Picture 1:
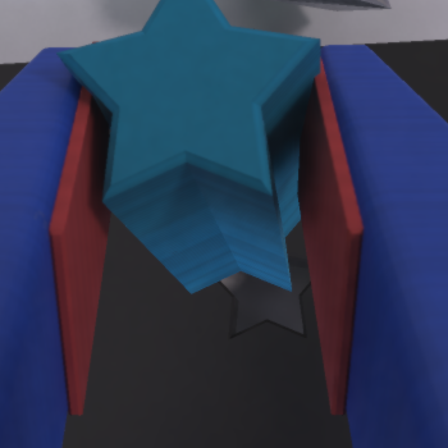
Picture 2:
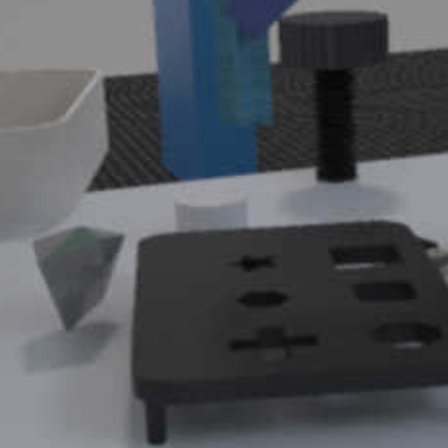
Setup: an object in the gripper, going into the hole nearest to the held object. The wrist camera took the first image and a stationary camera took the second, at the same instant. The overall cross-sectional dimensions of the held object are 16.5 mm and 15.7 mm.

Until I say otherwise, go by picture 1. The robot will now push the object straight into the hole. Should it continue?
Yes. It's lined up and straight, so push it straight in.
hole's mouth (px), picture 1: (266, 285)
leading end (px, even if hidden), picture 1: (240, 225)
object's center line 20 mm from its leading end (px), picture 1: (222, 178)
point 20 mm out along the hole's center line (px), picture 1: (256, 263)
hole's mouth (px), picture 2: (254, 262)
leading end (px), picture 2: (248, 123)
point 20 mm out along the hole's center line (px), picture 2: (251, 200)
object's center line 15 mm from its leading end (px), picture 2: (245, 73)
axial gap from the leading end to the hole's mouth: 44 mm
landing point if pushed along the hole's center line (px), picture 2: (254, 262)
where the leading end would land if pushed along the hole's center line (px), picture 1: (266, 285)
